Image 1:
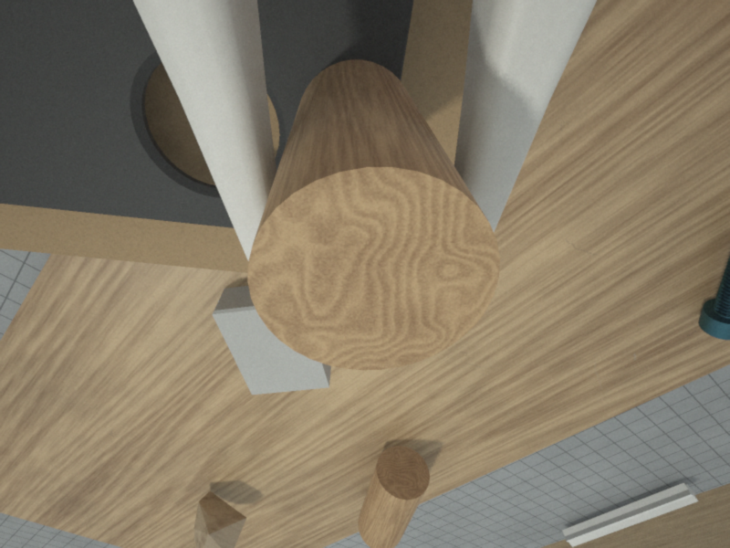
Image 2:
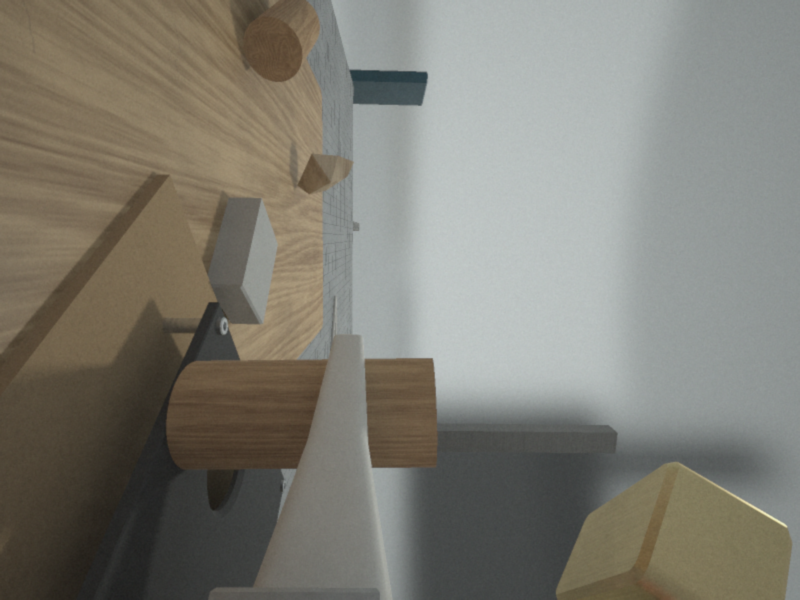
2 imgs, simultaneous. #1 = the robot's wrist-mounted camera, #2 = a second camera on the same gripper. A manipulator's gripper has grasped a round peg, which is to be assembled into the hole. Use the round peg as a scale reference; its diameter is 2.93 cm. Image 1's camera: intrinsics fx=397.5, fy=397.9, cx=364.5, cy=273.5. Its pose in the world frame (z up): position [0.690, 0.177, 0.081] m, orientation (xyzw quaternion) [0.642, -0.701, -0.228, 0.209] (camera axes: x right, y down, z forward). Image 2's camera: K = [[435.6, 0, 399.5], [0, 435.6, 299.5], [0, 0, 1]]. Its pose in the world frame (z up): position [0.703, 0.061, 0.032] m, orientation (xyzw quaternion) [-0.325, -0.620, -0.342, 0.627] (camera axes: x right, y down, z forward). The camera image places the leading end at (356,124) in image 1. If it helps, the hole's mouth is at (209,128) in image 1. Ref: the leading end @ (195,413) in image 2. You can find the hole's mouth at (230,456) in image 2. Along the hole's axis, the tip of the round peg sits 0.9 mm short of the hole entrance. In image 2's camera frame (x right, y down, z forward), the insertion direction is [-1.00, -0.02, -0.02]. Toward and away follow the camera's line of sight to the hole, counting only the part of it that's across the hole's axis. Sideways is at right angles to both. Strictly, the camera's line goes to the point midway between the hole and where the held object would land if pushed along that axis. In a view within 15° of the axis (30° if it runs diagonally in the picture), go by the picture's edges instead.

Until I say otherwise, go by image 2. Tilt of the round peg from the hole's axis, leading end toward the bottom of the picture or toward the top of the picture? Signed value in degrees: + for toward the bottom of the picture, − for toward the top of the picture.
1
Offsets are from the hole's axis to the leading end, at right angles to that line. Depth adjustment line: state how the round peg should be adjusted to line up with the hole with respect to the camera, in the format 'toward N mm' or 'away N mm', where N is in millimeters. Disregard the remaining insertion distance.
away 36 mm
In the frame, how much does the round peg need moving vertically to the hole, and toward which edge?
12 mm, toward the bottom edge
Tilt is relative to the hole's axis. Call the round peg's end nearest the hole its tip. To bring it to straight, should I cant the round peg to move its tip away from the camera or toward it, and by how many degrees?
Tip toward the camera, 3°
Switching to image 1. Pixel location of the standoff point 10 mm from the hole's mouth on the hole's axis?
(196,140)
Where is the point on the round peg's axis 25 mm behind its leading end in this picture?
(360,160)
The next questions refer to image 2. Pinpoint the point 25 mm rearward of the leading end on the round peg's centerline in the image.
(284,412)
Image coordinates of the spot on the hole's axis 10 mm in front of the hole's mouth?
(259,456)
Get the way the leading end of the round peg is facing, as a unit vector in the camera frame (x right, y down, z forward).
[-1.00, 0.02, 0.02]
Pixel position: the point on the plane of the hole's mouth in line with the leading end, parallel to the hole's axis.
(192,413)
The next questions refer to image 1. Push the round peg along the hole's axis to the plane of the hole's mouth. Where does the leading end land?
(356,123)
